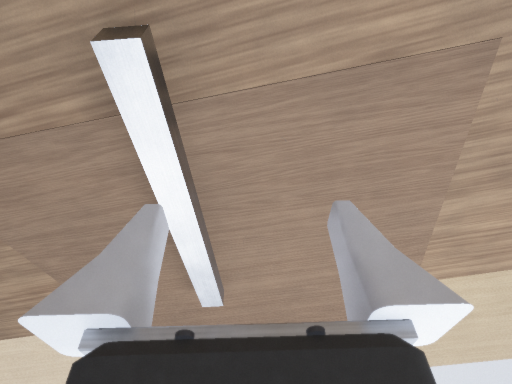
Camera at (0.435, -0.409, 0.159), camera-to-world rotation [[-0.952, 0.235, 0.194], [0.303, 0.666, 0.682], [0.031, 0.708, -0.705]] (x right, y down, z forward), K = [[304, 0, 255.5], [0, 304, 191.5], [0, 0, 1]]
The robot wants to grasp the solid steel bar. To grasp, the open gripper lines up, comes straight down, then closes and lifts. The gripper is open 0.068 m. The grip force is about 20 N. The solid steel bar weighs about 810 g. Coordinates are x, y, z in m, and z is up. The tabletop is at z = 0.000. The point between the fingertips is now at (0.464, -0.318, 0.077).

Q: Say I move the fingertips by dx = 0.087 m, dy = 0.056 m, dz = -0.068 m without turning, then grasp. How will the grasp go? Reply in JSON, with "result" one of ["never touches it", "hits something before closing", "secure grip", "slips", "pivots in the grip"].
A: {"result": "secure grip"}

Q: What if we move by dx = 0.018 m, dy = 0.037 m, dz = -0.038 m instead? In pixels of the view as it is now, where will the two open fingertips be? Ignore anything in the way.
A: (181, 213) and (295, 210)

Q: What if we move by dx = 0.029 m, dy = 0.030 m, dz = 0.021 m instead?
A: (133, 308) and (285, 304)
